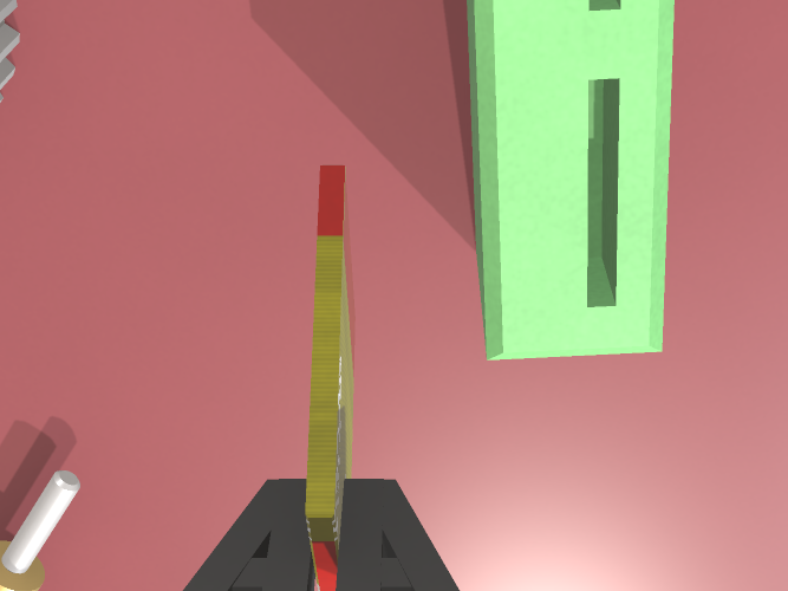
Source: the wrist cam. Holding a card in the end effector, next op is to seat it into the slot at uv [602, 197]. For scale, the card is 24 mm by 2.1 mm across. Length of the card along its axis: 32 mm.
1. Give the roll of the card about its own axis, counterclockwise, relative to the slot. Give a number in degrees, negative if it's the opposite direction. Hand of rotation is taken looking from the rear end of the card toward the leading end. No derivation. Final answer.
-3

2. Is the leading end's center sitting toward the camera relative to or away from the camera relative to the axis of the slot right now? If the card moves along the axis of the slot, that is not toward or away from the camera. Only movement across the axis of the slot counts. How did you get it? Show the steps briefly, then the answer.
Leading end at (339, 246), slot at (602, 197)
Gap along the axis ≈ 16.7 mm
Pushed straight in, it lands at (347, 180)
Its miss has a component of 46.4 px toward the camera
Scale that way ≈ 9.15 px/mm
Offset = 46.4 / 9.15 = 5.1 mm
Final answer: Toward

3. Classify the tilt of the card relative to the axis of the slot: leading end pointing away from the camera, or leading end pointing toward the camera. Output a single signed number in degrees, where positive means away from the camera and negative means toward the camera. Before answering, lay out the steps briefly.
If it were straight, the card would be seen about 24° from end-on
It's seen about 55° from end-on
Its rear end leans 55 - 24 = 31° away from the camera, so its leading end points toward the camera
Final answer: -31

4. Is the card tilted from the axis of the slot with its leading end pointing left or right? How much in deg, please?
Right, 4°

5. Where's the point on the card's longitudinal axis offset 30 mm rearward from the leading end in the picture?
(329, 553)

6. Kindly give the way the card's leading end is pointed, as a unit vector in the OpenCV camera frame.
[0.00, -0.86, 0.50]

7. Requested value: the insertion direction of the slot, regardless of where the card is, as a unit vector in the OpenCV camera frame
[0.00, -0.48, 0.88]
